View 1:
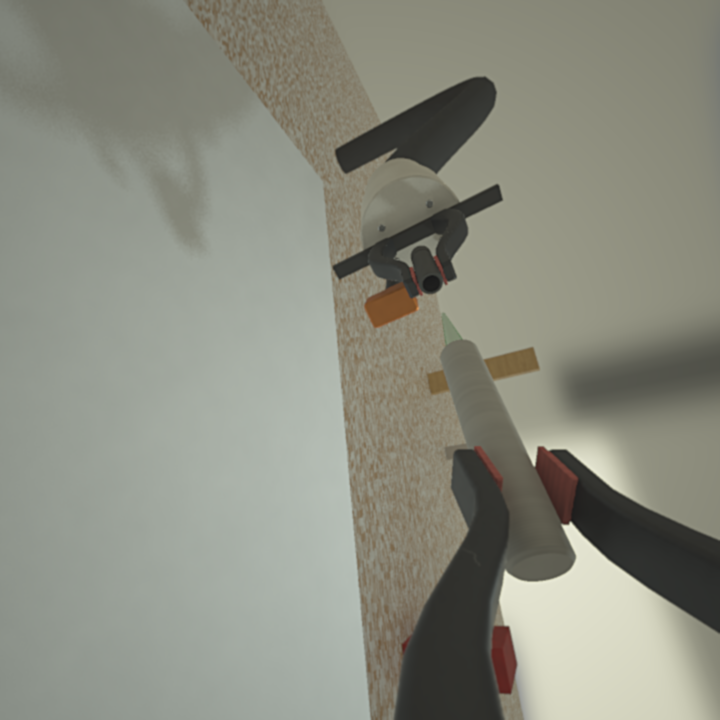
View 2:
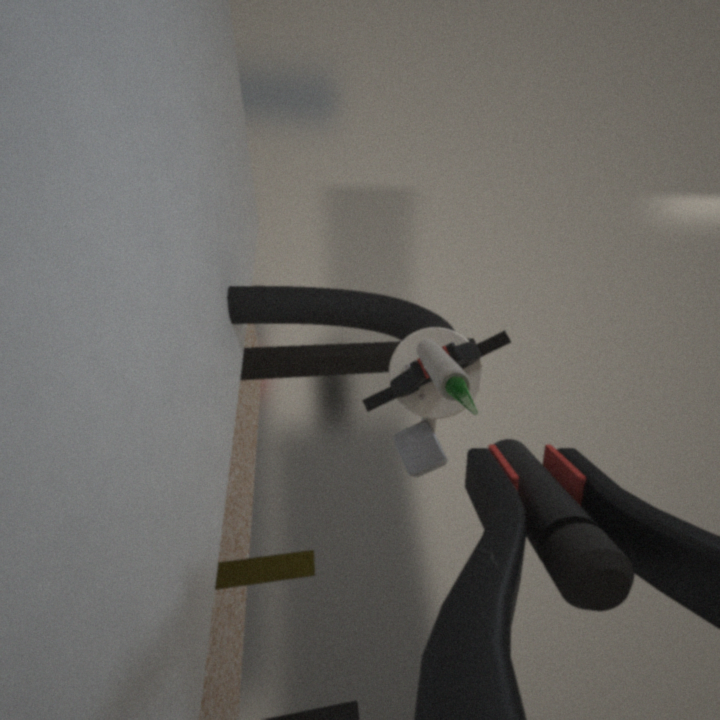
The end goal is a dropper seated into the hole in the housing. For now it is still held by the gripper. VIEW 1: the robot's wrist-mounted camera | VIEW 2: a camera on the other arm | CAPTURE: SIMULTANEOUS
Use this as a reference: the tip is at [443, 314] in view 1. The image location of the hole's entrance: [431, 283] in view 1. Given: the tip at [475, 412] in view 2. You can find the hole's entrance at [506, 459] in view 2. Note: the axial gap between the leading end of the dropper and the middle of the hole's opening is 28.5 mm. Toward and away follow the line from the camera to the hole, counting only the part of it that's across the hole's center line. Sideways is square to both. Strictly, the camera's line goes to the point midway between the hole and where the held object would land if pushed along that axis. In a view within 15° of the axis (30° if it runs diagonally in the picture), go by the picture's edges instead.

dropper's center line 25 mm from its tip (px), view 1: [455, 346]
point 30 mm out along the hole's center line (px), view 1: [442, 313]
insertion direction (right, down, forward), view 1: [-0.02, -0.60, 0.80]
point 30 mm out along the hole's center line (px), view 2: [473, 415]
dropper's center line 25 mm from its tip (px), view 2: [458, 389]
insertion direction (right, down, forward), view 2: [0.00, 0.25, -0.97]
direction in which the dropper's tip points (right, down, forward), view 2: [0.00, 0.25, -0.97]
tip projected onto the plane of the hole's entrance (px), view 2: [507, 453]
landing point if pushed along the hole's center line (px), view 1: [432, 286]

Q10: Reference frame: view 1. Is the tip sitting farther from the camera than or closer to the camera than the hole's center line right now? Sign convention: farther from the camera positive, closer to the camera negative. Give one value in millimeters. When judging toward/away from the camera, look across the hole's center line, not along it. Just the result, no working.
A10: +2

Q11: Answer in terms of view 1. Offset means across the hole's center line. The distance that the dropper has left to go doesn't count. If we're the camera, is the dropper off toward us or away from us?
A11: away from us
